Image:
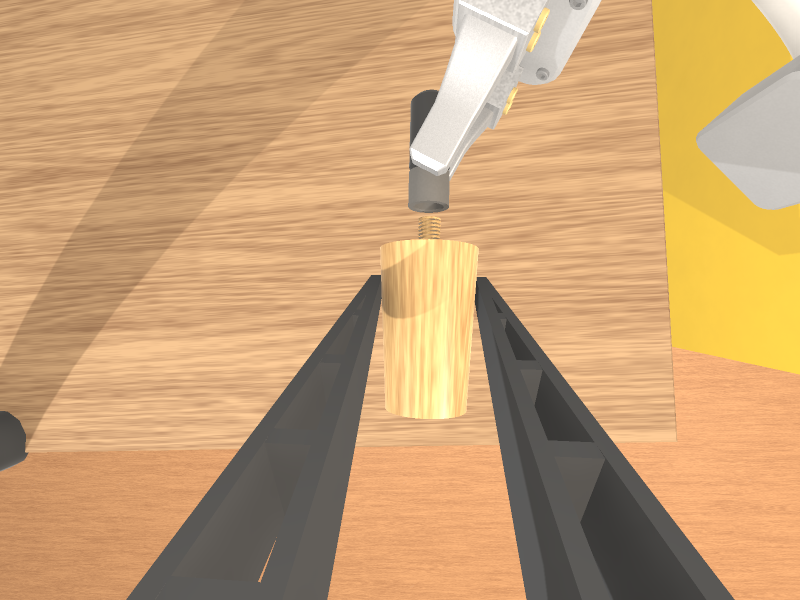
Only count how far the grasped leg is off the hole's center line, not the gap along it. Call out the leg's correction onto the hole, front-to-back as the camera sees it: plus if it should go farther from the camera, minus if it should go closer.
-2.9 mm
